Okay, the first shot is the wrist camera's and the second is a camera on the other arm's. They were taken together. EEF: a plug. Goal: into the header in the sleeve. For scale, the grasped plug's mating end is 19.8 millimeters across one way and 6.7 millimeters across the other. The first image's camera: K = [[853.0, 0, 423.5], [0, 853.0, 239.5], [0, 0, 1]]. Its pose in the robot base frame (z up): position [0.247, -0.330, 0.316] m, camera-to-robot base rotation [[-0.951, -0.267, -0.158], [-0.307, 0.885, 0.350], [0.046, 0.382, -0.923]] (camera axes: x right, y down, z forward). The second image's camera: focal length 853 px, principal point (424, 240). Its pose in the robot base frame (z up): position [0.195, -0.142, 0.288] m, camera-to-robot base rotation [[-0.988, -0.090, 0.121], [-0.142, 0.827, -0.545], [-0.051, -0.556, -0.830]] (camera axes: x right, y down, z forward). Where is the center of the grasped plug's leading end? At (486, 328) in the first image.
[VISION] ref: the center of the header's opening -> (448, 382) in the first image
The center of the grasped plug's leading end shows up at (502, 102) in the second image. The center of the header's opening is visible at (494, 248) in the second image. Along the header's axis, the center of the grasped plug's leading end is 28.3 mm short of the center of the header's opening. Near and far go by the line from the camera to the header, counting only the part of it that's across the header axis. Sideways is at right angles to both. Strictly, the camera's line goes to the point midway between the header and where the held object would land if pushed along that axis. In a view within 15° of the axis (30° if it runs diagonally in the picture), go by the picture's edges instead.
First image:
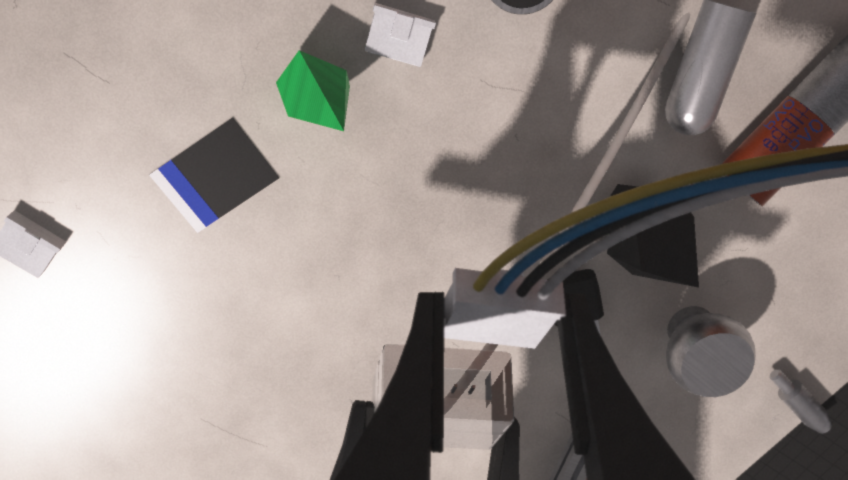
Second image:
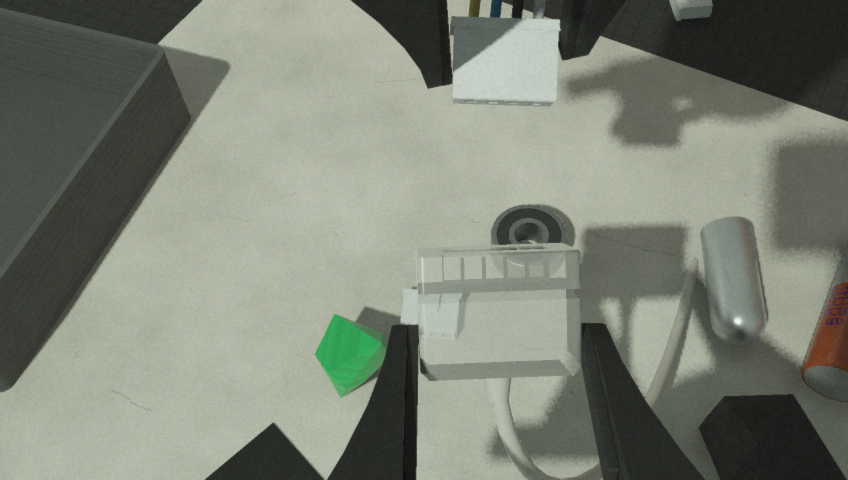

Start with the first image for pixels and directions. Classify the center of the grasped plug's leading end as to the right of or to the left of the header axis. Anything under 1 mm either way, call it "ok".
right
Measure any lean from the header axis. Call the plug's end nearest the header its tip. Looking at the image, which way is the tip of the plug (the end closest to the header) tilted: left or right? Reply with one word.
left
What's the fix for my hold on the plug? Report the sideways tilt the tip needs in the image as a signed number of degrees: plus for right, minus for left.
2°
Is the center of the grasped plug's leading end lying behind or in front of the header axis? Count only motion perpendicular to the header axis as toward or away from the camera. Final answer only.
behind
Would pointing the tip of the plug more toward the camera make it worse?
Yes
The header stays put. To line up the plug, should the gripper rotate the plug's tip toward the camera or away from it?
Rotate the tip 5° away from the camera.
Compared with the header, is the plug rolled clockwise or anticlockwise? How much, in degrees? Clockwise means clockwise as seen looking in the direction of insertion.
1 degree clockwise
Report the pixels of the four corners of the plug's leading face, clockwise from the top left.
(439, 308), (532, 319), (534, 349), (439, 338)
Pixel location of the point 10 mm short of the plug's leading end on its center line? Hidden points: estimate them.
(501, 305)
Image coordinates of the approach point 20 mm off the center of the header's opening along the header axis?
(465, 350)
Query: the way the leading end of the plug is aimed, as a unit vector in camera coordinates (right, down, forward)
[-0.23, 0.54, 0.81]
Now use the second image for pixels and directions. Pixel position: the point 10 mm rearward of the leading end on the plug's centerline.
(504, 51)
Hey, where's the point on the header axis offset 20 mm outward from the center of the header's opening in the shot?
(491, 146)
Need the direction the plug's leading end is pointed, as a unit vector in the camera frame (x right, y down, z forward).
[-0.03, 1.00, 0.00]
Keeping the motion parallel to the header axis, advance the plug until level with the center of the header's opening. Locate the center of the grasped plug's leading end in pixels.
(506, 247)
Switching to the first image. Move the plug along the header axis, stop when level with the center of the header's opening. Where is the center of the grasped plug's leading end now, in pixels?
(459, 376)
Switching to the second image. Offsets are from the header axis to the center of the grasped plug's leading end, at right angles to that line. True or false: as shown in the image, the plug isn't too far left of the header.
True
